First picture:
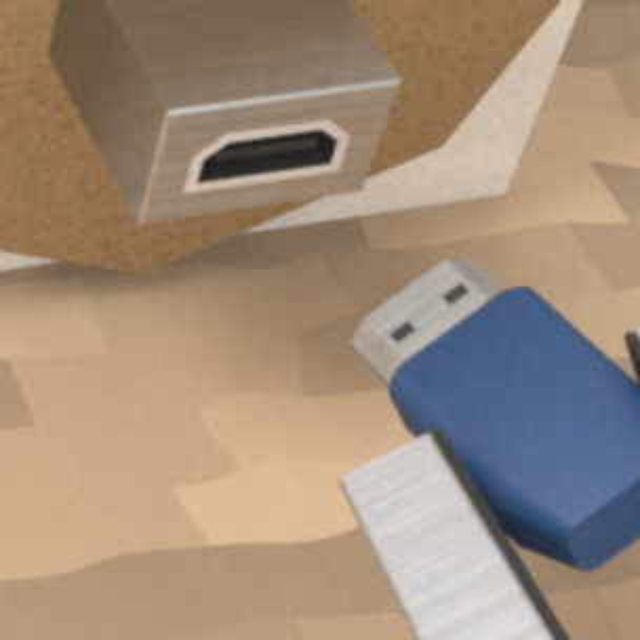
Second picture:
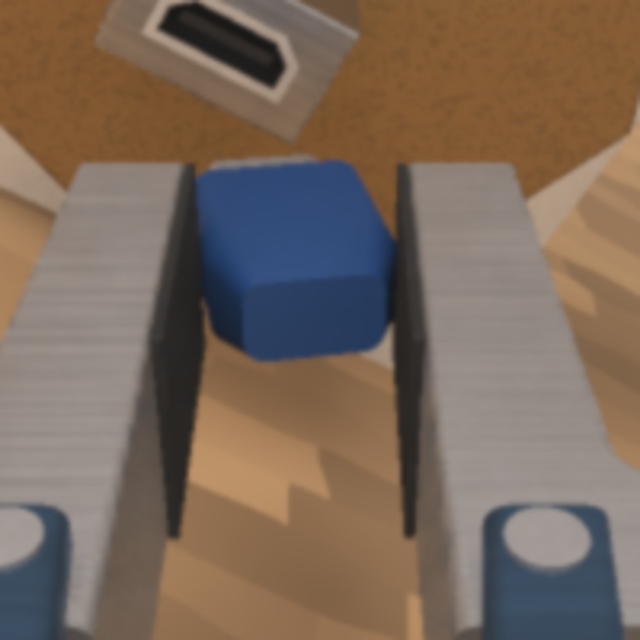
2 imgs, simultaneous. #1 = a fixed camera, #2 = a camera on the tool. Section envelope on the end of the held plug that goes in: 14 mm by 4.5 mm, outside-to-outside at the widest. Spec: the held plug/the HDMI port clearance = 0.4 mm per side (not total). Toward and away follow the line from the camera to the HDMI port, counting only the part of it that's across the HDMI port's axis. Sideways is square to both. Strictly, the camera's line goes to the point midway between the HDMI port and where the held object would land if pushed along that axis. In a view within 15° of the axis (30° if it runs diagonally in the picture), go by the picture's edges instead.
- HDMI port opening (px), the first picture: (269, 154)
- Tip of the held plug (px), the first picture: (409, 301)
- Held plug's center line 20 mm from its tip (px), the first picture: (540, 429)
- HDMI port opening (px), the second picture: (226, 41)
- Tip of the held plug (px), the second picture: (263, 177)
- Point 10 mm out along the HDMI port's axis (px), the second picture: (219, 78)
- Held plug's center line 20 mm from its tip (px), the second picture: (292, 257)
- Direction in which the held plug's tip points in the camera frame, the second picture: [-0.18, -0.43, 0.88]
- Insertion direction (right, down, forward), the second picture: [0.00, -0.54, 0.84]
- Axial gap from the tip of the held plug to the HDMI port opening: 17.5 mm
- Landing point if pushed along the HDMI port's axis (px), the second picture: (269, 105)
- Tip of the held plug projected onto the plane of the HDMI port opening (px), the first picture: (330, 176)

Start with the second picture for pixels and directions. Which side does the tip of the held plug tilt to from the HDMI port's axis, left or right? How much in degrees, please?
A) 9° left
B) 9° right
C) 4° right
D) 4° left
A

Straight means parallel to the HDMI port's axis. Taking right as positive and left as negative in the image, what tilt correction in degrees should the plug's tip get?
9°

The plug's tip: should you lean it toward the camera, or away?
toward

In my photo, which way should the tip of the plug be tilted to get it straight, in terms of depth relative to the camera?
Toward the camera

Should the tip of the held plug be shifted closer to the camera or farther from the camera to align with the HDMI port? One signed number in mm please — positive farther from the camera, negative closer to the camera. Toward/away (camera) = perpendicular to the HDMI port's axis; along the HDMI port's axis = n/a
-7.0

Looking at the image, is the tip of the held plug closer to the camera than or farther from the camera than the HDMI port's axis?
Farther

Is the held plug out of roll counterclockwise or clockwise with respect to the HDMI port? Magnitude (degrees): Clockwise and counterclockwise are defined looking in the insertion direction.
30° counterclockwise

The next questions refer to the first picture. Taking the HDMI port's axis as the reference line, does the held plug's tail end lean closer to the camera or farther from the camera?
Closer

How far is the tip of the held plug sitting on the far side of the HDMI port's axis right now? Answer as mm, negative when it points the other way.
8.1

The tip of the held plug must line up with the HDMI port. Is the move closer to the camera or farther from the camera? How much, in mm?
8.1 mm closer
